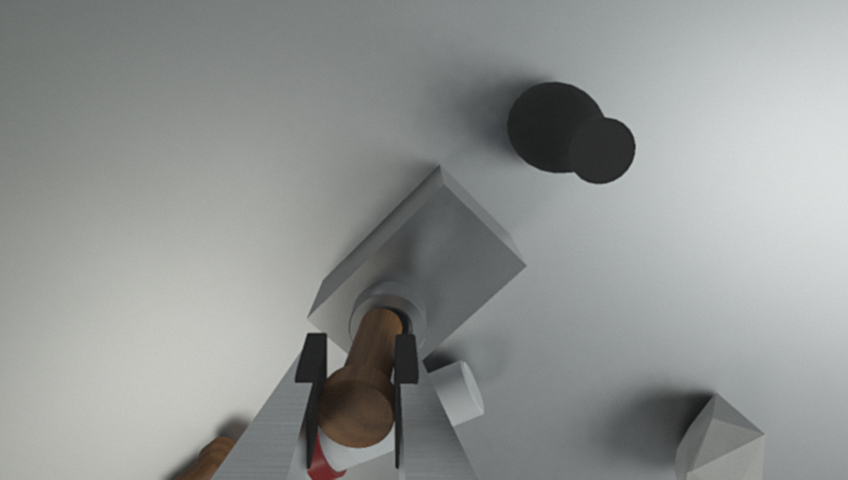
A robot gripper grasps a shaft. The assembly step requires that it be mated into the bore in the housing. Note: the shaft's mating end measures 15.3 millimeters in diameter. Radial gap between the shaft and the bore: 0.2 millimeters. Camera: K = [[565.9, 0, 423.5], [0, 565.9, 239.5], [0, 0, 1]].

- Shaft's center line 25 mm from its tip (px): [370, 362]
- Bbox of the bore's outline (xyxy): [366, 309, 408, 348]
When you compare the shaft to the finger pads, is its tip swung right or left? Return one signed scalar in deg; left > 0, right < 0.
-7
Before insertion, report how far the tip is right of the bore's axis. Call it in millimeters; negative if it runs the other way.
-2.5
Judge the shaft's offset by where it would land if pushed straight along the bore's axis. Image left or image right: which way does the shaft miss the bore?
Image left
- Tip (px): [380, 327]
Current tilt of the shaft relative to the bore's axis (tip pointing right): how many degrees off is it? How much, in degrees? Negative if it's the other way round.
+4
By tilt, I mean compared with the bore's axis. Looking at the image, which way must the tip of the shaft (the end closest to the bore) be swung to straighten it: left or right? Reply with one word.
left
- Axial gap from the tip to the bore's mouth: 1.9 mm
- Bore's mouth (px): [387, 329]
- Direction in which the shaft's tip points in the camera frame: [0.06, -0.30, 0.95]
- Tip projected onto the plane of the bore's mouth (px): [381, 325]
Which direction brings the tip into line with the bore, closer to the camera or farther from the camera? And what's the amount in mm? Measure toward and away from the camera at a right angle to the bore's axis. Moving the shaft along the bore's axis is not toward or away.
1.4 mm farther
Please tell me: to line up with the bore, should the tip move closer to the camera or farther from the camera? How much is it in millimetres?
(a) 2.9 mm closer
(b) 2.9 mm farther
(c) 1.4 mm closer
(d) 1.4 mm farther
d
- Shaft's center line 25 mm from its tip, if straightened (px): [376, 362]
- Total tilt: 4°
